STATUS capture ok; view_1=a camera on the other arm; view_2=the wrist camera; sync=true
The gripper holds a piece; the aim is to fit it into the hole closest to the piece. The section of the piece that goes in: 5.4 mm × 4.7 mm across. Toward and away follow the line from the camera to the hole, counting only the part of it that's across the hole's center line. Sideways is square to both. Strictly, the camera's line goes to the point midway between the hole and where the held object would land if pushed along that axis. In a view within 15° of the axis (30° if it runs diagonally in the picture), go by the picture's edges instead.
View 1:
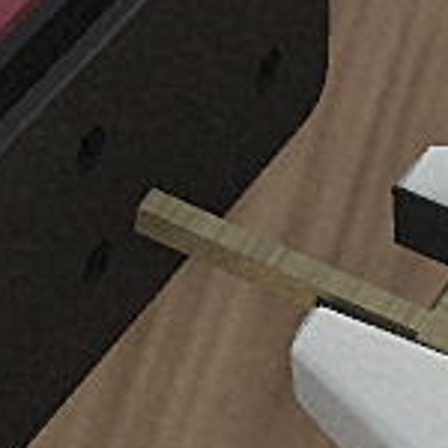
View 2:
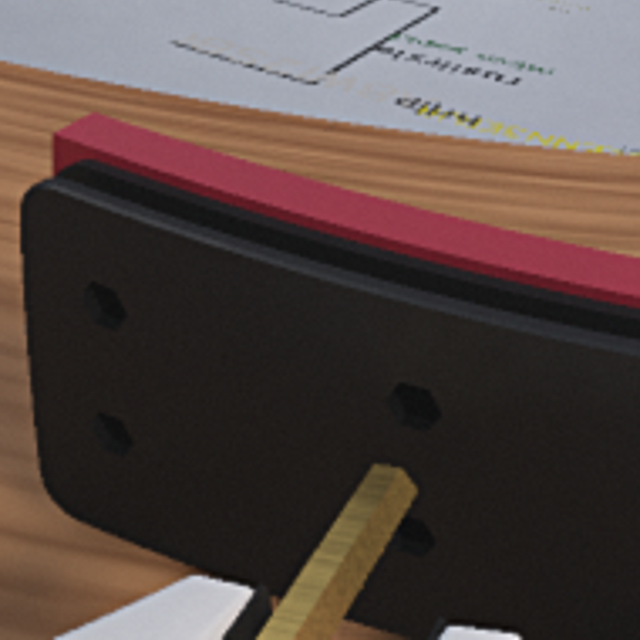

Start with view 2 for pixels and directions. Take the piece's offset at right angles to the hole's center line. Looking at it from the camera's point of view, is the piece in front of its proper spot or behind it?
behind

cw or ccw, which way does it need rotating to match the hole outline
cw

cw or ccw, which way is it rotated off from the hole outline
ccw

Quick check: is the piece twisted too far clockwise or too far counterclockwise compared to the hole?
counterclockwise
